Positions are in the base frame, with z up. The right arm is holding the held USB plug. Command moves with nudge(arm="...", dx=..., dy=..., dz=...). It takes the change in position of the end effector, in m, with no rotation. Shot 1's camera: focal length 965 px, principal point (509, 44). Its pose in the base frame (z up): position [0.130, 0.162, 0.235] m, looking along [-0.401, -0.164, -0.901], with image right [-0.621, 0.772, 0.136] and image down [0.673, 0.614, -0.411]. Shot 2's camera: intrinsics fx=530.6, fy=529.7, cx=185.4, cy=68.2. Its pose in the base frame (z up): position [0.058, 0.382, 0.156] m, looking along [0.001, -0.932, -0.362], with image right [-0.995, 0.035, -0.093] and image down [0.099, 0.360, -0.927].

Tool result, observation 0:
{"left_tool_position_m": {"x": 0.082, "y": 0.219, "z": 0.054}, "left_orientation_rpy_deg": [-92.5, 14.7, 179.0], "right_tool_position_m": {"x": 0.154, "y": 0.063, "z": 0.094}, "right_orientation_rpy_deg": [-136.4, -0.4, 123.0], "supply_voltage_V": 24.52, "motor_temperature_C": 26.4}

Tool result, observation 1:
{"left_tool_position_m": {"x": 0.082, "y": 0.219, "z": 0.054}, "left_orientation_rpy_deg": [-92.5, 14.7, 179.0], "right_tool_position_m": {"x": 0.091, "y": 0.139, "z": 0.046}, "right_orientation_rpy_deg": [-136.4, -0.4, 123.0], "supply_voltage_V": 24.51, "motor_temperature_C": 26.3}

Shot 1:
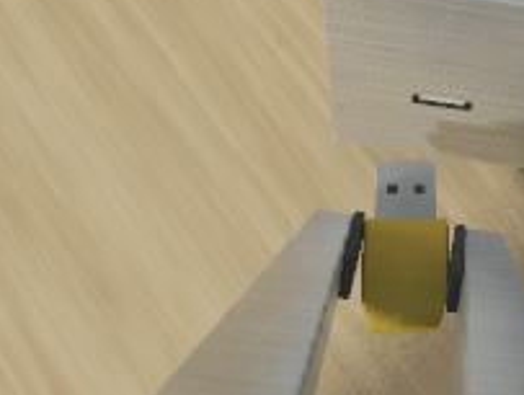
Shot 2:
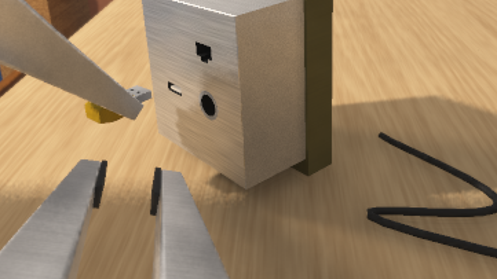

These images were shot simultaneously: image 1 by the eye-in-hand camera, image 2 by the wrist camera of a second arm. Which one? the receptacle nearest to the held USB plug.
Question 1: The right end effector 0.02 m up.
nudge(arm="right", dx=0.000, dy=0.000, dz=0.020)
